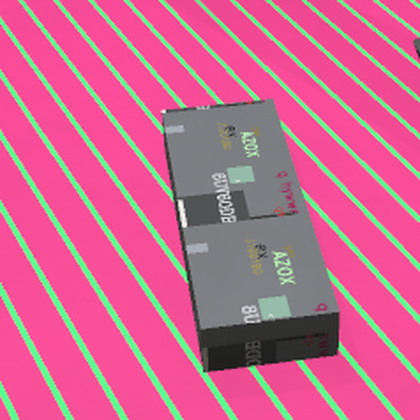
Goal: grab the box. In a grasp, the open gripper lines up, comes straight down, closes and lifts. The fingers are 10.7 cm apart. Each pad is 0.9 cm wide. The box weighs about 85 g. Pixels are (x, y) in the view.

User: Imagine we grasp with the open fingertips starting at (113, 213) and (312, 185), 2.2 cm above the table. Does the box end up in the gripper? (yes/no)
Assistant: yes
